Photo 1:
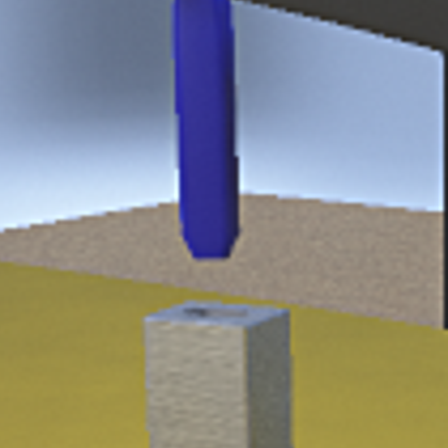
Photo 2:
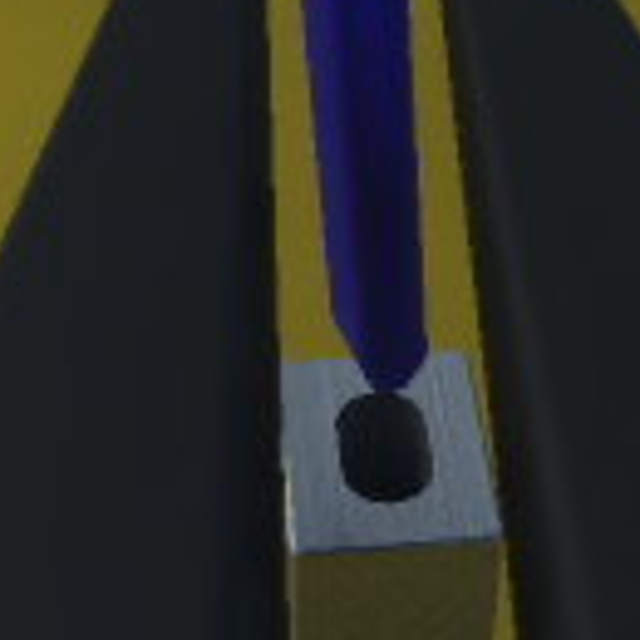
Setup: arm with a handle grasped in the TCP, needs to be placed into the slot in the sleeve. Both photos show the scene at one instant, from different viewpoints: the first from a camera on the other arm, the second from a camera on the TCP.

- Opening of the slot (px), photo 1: (216, 312)
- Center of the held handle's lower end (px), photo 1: (211, 257)
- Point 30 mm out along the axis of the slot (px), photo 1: (210, 130)
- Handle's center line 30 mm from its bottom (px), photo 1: (204, 75)
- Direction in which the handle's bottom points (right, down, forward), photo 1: [0.03, 0.92, 0.40]
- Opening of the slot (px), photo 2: (384, 446)
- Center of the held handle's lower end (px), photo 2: (381, 364)
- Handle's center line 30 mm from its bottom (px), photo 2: (358, 68)
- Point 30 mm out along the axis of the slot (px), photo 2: (391, 163)
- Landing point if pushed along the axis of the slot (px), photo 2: (379, 442)
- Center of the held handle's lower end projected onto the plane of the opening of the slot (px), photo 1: (213, 312)

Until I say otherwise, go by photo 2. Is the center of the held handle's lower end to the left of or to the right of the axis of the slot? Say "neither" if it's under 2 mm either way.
neither

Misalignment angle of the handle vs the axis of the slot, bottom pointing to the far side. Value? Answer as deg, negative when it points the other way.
3

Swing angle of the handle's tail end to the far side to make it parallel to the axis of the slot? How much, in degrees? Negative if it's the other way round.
3

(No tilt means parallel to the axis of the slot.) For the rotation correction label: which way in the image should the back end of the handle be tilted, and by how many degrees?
Right, 3°

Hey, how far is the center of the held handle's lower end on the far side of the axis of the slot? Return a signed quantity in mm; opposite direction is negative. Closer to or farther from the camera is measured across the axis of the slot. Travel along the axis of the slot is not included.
0.4

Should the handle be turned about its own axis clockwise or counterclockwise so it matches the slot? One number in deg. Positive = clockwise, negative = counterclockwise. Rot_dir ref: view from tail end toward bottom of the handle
16

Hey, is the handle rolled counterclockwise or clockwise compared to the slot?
Counterclockwise
